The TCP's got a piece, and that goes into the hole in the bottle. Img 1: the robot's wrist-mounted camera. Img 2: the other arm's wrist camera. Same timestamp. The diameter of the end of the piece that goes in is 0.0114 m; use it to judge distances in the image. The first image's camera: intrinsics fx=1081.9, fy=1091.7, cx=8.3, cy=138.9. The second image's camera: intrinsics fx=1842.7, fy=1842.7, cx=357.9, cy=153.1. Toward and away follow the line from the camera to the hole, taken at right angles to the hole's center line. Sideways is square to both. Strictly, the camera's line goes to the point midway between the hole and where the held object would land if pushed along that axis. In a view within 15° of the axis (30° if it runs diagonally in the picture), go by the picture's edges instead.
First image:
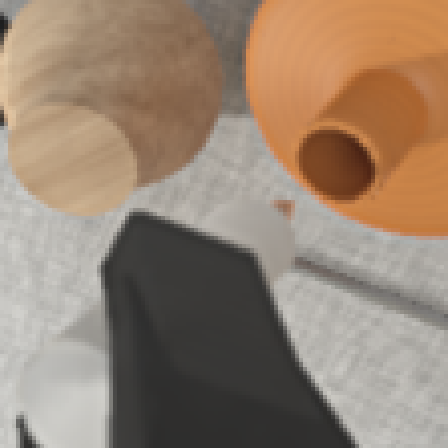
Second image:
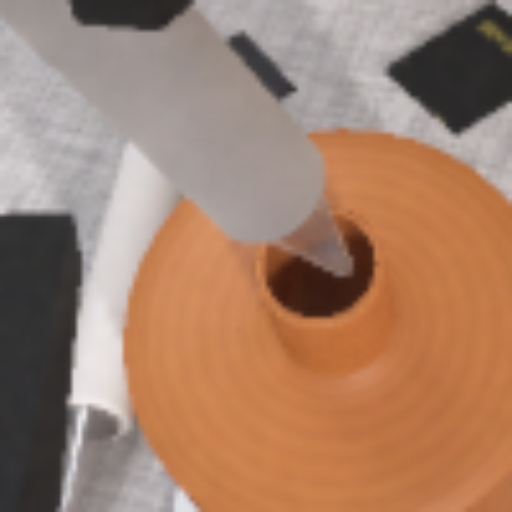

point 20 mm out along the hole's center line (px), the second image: x=303, y=212
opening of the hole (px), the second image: x=319, y=264
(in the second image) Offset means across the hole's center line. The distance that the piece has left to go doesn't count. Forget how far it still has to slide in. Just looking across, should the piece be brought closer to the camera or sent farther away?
farther away
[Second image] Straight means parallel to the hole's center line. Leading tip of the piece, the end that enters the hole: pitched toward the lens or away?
Toward the lens
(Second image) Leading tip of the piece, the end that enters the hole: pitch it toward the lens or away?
Away
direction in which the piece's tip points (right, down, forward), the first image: [0.48, -0.19, 0.86]
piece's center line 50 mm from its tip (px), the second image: x=165, y=79
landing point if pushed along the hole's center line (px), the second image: x=351, y=293
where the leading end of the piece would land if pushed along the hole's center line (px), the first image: x=311, y=178
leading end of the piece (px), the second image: x=345, y=268
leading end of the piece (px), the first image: x=288, y=204
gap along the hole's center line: 10.3 mm
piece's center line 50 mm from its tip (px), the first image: x=197, y=291
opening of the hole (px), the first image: x=335, y=165
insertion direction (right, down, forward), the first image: [0.59, -0.44, 0.67]
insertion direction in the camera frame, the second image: [0.08, 0.38, 0.92]
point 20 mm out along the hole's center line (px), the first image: x=290, y=218
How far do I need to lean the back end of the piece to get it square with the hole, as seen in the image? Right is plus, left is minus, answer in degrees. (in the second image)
15°
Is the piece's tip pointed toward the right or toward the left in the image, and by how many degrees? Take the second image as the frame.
Toward the right, 15°
